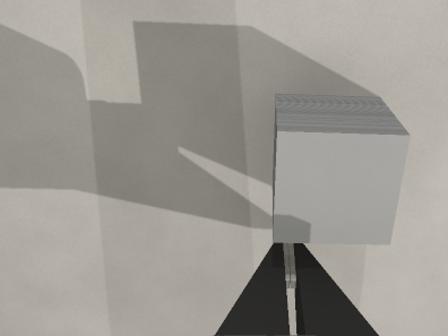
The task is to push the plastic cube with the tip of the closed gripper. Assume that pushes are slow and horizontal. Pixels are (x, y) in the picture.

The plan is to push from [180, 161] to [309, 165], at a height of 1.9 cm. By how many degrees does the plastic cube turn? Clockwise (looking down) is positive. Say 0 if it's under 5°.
0
